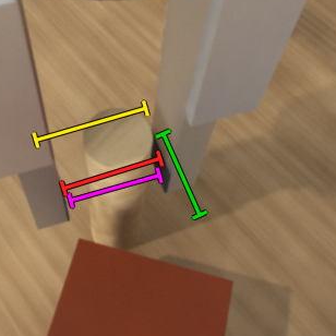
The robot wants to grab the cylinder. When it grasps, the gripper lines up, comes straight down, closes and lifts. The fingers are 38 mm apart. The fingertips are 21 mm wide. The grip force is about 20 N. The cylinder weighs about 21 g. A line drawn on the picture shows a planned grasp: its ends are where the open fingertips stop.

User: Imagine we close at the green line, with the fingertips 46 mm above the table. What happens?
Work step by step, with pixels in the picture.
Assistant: Open fingertips: [163, 133] and [199, 215]
Way in: clear.
Between the pads: nothing. They close 5 mm to the side of it.
Answer: The fingers miss it, and close on air.
